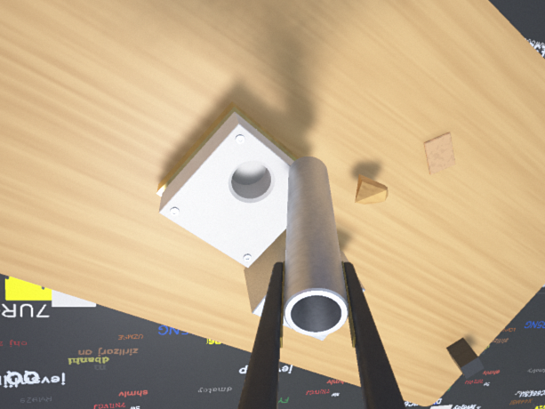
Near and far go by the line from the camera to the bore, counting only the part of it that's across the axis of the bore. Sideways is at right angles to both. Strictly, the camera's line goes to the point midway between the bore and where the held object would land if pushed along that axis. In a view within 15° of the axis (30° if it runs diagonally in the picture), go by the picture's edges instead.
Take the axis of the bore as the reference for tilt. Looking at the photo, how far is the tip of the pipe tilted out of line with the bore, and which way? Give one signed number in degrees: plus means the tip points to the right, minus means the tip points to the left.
14°
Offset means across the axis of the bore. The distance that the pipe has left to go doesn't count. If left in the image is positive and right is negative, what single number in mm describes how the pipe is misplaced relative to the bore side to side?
-28.2 mm
